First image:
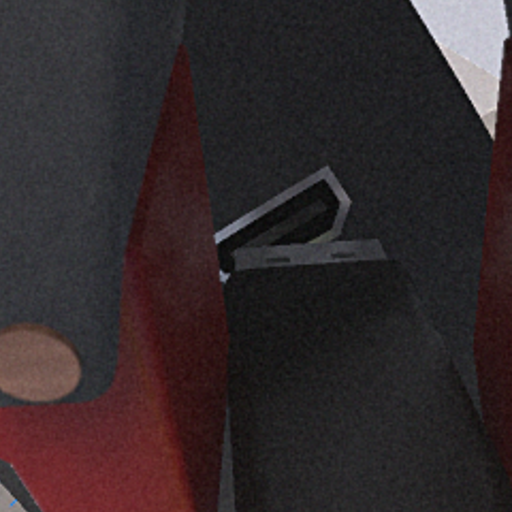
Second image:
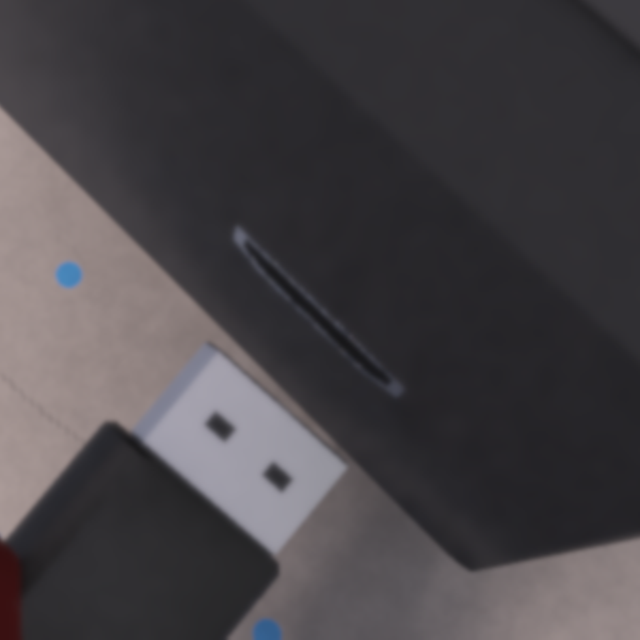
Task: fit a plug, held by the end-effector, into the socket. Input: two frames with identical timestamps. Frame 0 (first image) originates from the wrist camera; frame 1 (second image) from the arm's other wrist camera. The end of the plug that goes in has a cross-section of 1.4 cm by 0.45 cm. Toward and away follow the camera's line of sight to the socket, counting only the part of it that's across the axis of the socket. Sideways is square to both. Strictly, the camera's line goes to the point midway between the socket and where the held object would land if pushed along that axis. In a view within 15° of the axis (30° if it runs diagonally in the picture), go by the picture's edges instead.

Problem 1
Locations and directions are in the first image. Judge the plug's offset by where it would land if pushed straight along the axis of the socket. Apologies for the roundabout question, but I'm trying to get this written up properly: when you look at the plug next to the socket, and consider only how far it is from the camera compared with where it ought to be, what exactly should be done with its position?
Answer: Move it closer to the camera
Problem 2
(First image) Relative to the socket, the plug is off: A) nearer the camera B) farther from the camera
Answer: B
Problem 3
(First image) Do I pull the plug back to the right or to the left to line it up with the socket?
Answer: left
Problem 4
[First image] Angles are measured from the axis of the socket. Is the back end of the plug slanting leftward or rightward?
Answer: It slants rightward.
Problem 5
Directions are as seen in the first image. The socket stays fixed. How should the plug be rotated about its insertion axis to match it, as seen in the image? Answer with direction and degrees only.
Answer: counterclockwise 30 degrees
